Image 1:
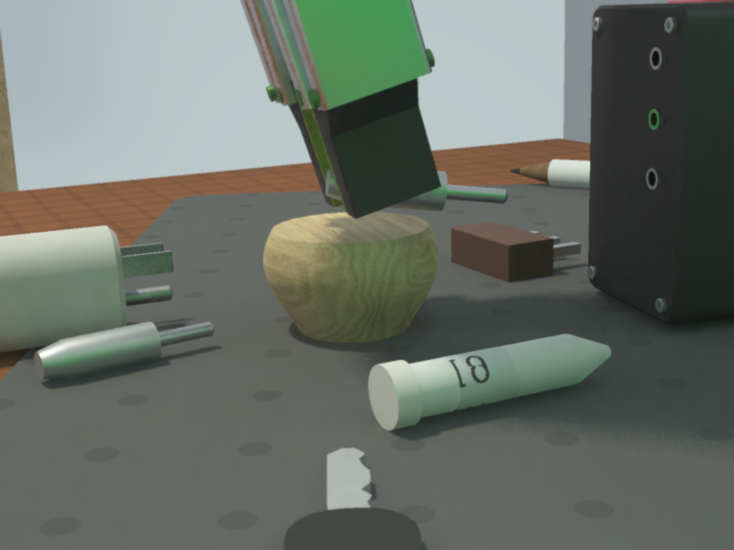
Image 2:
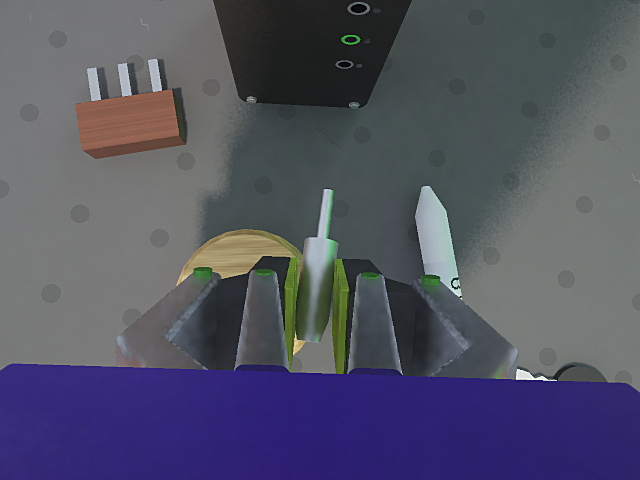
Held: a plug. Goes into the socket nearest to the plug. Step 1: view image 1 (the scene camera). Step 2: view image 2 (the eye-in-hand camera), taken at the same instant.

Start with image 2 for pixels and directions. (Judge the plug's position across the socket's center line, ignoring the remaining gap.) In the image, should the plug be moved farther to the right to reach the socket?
Yes
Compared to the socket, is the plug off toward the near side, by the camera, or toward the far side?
Toward the far side, 2 mm.
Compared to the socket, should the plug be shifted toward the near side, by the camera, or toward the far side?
Toward the near side, 2 mm.
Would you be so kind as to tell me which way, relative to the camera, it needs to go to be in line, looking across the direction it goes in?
Toward the camera
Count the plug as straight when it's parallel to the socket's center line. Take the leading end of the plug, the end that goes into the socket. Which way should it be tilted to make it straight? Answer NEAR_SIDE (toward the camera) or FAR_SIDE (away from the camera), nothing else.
NEAR_SIDE
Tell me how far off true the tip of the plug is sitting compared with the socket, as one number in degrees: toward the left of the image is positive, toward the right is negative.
-5.5°
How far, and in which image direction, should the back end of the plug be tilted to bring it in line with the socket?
5.5° to the right
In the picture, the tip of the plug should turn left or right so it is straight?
left
